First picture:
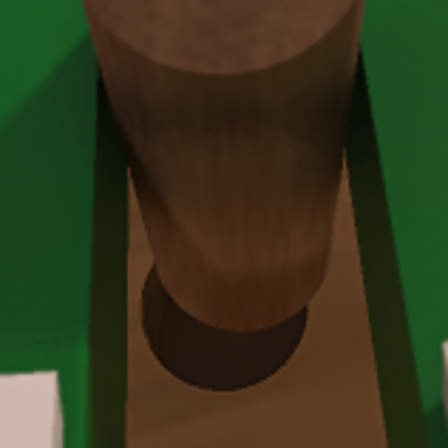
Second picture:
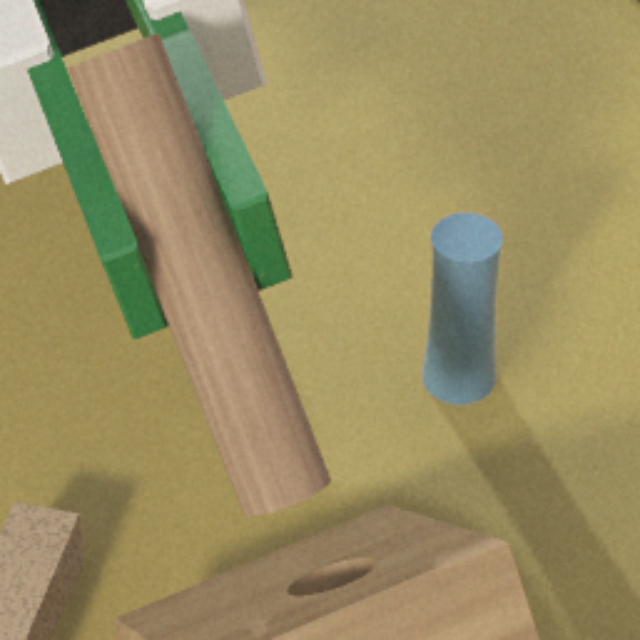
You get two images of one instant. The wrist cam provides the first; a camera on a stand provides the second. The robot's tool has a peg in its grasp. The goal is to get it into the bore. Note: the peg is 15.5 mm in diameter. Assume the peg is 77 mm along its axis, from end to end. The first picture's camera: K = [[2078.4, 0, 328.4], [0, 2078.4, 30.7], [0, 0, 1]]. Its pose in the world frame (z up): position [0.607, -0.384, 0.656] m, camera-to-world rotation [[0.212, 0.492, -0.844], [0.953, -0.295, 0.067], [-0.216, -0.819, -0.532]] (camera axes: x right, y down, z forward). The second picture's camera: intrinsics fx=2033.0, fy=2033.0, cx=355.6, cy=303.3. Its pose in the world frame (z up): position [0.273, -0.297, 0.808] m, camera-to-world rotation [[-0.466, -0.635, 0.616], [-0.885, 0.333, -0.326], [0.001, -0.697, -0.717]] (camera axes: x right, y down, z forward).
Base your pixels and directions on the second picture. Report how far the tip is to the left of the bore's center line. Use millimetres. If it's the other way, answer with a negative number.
2.8
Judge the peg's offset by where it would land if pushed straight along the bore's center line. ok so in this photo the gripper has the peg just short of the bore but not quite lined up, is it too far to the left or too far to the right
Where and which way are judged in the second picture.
too far to the left
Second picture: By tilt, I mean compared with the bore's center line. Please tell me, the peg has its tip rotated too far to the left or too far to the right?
Too far to the right.
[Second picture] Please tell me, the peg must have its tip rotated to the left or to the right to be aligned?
To the left.
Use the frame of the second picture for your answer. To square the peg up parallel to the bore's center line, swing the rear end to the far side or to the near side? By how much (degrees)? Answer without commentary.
0°
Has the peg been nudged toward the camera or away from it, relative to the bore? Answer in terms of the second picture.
Toward it
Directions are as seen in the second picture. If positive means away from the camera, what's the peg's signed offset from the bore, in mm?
-2.8 mm
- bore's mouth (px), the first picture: [224, 306]
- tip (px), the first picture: [242, 241]
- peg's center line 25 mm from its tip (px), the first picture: [237, 172]
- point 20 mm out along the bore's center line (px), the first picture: [207, 266]
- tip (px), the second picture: [287, 496]
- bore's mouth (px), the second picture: [331, 576]
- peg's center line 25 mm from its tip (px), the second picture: [232, 355]
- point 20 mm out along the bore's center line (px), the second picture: [294, 464]
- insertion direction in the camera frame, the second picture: [0.30, 0.94, 0.14]
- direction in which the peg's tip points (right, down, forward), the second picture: [0.35, 0.93, 0.15]
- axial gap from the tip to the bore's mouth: 16.0 mm
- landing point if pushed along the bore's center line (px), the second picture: [317, 586]
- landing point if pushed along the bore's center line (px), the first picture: [253, 275]
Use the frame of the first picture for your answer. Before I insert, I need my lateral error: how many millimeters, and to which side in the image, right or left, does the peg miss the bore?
2.7 mm, right
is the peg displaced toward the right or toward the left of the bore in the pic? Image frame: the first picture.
toward the right
